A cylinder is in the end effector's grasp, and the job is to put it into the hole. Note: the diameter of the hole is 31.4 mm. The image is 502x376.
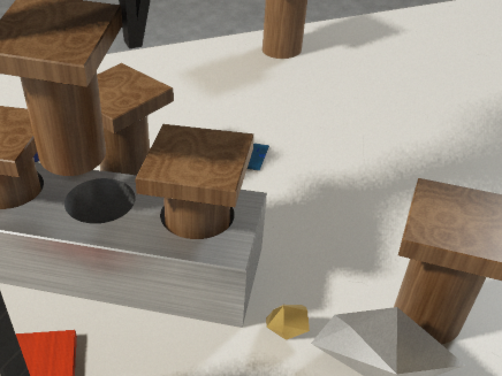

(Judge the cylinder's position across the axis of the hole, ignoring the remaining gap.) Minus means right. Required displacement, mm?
-8.1 mm
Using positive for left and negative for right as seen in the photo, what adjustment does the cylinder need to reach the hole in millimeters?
-8.1 mm
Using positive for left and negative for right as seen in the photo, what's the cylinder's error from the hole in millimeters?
+8.1 mm
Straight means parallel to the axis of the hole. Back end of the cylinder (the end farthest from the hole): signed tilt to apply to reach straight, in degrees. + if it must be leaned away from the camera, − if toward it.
6°
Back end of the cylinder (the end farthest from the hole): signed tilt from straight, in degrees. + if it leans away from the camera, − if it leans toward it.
-6°
